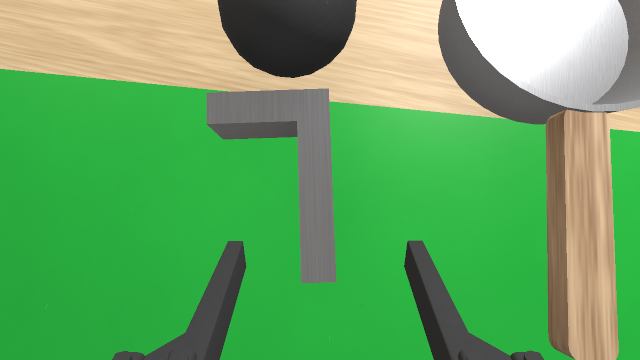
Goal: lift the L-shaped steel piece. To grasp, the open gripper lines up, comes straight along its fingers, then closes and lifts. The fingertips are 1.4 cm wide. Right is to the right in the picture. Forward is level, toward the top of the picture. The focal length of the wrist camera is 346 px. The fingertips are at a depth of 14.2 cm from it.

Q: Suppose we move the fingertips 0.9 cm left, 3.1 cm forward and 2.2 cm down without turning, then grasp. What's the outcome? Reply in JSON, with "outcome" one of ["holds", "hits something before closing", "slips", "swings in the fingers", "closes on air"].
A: {"outcome": "closes on air"}

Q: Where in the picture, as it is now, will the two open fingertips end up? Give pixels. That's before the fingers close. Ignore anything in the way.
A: (237, 185) and (373, 185)

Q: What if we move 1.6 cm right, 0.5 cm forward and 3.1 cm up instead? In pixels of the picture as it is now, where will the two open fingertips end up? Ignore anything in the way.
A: (274, 246) and (479, 246)

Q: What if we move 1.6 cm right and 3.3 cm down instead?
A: (290, 250) and (421, 249)

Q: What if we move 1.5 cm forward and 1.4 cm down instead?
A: (252, 219) and (396, 218)
